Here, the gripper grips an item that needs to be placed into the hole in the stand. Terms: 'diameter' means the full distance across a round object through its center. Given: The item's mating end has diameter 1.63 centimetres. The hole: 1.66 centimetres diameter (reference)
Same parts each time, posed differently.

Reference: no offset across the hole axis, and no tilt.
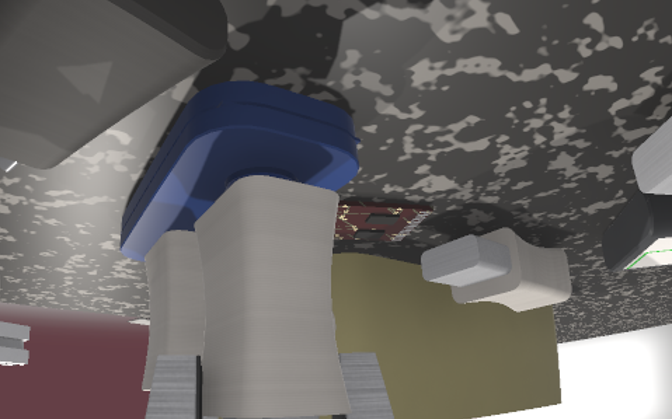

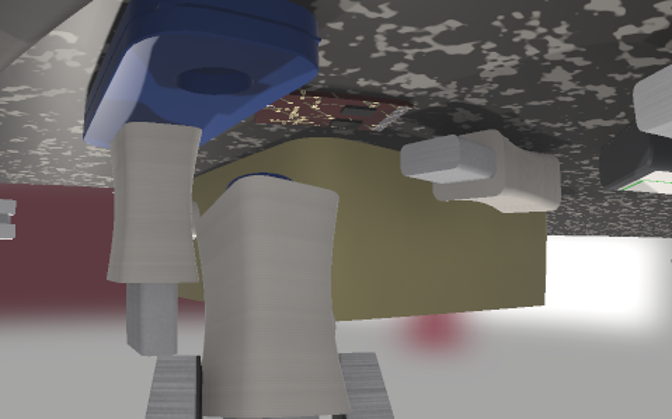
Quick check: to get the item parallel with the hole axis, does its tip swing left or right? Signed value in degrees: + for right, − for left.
+1.1
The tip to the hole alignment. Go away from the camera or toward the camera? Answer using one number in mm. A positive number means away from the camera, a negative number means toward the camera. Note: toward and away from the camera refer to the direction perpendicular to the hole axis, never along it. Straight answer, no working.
-10.6
